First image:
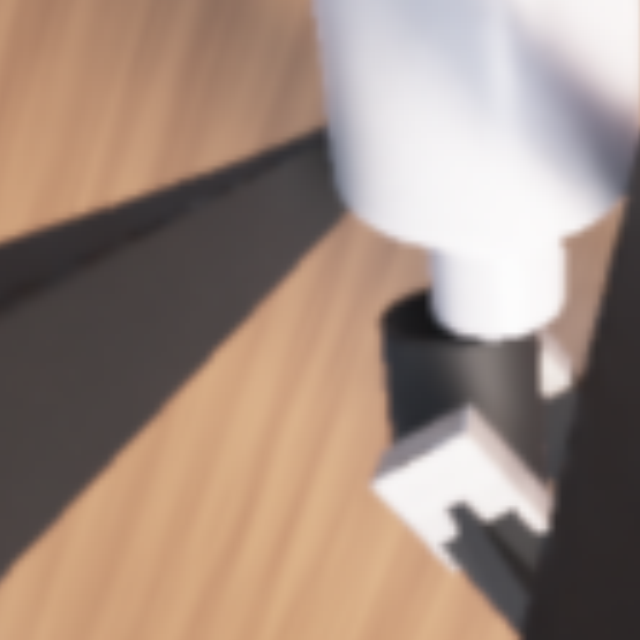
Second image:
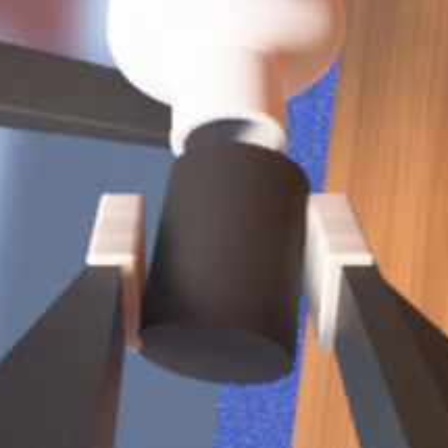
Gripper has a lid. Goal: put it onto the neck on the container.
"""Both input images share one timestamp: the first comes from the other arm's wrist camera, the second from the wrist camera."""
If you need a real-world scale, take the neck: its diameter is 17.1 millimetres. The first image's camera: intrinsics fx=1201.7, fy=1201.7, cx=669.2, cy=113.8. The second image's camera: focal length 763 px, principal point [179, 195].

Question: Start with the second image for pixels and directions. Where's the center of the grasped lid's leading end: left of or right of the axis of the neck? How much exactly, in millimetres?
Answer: Right, 1 mm
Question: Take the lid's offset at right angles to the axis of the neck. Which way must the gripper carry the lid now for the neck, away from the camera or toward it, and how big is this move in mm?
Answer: Toward the camera, 6 mm.
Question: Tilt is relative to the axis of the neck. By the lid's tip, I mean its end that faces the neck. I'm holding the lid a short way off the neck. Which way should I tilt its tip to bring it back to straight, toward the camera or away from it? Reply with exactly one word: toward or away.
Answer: toward
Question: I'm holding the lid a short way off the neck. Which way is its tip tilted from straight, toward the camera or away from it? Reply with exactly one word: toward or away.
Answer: away
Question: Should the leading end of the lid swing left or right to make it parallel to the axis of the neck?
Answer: Left
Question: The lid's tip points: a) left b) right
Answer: b
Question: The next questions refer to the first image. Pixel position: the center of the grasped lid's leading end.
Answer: [459, 311]
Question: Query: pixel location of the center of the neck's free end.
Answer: [498, 300]
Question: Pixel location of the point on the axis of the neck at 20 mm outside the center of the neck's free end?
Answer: [505, 420]
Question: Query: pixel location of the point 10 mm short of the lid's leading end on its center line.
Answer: [464, 377]
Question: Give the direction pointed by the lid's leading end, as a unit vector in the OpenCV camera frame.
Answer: [-0.02, -0.96, -0.27]
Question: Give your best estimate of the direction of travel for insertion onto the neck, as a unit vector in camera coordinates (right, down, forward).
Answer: [0.01, -0.91, -0.42]
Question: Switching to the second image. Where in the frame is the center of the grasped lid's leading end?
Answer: [239, 182]
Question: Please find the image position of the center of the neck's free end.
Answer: [230, 145]
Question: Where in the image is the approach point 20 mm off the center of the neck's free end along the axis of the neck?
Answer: [234, 269]
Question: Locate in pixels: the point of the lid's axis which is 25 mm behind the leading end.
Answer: [216, 335]
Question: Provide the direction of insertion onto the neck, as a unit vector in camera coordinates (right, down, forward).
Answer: [0.00, -0.86, 0.50]
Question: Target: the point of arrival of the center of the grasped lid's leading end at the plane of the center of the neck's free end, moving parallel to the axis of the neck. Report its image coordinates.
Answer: [238, 166]
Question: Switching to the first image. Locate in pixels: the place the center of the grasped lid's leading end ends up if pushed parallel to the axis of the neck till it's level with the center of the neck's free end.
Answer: [457, 293]
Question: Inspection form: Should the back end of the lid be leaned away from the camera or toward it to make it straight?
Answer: The back end should be leaned 9° away from the camera.
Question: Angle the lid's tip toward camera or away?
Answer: toward
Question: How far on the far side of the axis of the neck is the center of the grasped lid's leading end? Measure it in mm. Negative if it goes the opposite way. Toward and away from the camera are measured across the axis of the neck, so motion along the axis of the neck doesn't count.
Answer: 3
